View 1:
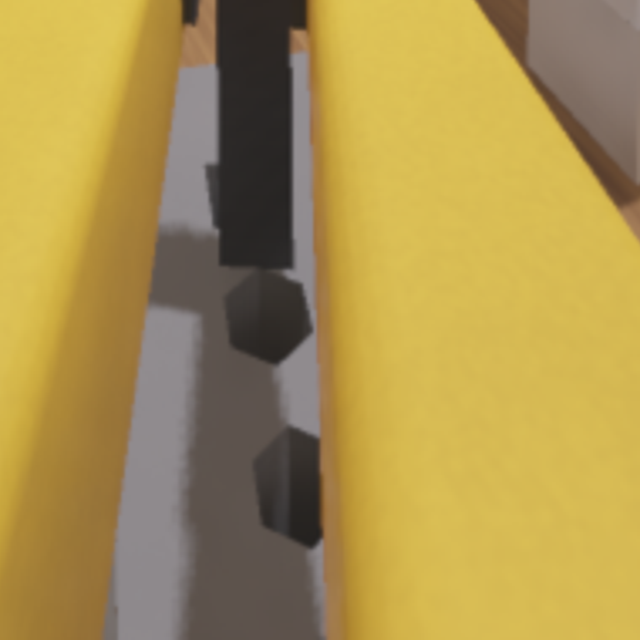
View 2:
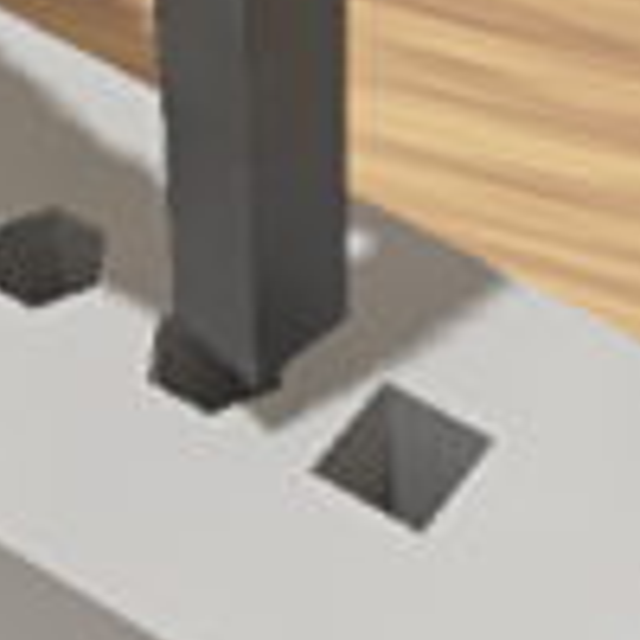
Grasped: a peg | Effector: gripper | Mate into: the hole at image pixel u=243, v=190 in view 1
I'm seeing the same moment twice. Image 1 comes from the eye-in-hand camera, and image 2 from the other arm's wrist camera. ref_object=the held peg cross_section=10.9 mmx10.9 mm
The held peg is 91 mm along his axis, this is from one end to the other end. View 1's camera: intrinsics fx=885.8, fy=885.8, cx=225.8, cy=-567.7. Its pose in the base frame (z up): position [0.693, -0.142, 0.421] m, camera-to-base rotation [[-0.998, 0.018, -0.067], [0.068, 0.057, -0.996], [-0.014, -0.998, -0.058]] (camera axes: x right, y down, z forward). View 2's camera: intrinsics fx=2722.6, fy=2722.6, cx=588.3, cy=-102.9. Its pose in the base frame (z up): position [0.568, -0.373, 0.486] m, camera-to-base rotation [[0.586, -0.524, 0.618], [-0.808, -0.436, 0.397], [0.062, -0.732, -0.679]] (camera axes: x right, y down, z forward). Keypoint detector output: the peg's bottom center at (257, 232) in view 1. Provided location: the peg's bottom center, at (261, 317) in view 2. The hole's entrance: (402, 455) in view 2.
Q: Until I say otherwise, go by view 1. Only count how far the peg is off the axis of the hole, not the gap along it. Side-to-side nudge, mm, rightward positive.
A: -2.2 mm

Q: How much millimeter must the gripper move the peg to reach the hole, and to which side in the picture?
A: 2.2 mm to the left

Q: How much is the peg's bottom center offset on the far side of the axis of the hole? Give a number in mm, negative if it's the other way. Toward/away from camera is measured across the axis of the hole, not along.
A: -15.5

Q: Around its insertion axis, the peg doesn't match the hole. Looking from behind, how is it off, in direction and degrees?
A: Clockwise by 13°

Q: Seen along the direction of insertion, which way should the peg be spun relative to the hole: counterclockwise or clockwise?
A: It should be spun counterclockwise.

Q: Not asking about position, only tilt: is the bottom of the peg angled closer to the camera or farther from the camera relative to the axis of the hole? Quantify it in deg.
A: 0°
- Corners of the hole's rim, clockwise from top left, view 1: (203, 164), (271, 154), (286, 217), (213, 229)
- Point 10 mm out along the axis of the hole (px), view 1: (243, 134)
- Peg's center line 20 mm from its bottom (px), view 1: (256, 106)
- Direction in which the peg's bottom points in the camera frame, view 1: [0.01, 1.00, 0.06]
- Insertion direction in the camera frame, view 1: [0.01, 1.00, 0.06]
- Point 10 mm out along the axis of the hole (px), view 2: (404, 387)
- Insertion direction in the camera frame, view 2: [-0.06, 0.73, 0.68]
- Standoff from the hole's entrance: 8.1 mm
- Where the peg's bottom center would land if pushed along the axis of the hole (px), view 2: (263, 372)
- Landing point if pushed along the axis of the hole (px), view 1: (258, 283)
